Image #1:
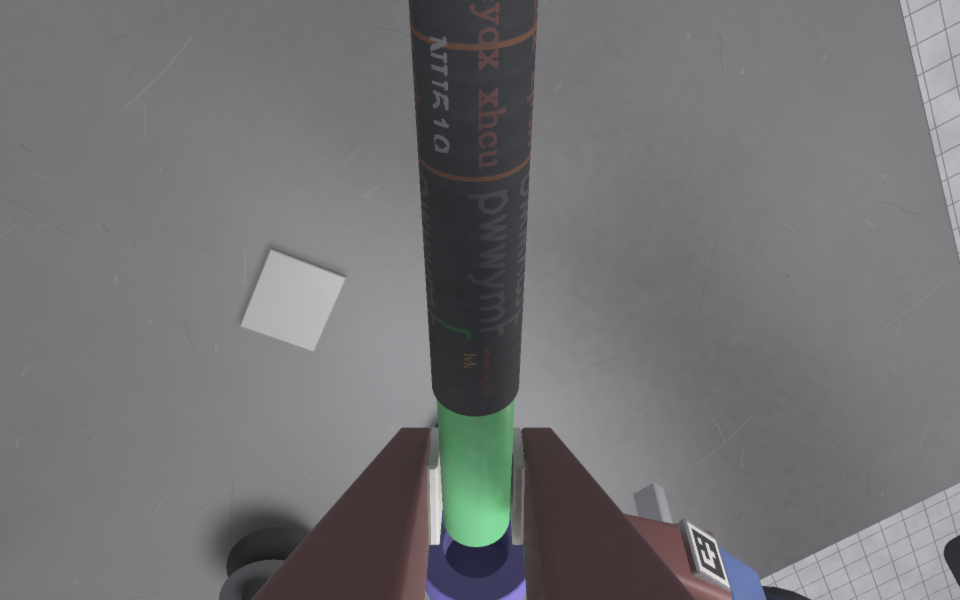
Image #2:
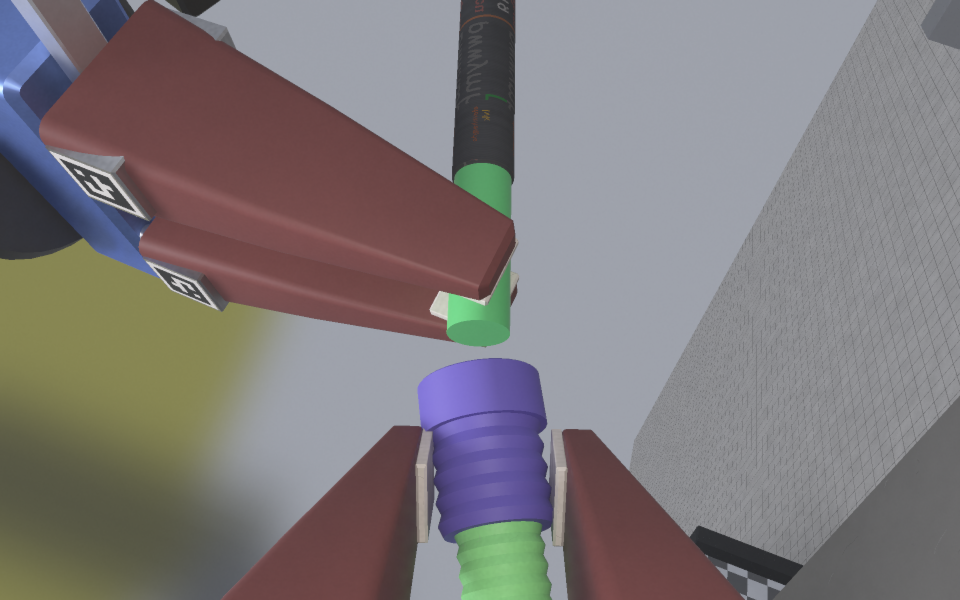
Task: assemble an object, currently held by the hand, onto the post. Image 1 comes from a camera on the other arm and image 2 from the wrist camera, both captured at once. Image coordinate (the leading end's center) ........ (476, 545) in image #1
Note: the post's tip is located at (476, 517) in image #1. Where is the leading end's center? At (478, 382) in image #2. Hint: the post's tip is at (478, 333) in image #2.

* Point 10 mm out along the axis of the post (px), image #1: (476, 544)
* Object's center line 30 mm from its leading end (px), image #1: (476, 595)
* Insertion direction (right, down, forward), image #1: [0.00, -0.75, -0.66]
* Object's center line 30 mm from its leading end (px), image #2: (498, 535)
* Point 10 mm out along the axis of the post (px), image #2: (477, 379)
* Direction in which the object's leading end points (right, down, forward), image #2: [-0.13, -0.88, 0.45]
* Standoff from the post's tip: 10.7 mm
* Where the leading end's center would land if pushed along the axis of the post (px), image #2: (479, 333)
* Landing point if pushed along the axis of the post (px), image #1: (476, 515)

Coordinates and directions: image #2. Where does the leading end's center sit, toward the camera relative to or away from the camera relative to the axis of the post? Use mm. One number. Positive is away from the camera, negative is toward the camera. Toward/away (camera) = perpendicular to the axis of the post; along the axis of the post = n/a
0.0

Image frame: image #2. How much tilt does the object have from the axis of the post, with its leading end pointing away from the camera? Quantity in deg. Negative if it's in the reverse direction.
0

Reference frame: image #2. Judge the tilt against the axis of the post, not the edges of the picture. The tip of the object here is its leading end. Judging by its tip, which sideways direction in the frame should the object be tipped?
Right

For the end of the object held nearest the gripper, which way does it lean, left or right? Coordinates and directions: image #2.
right
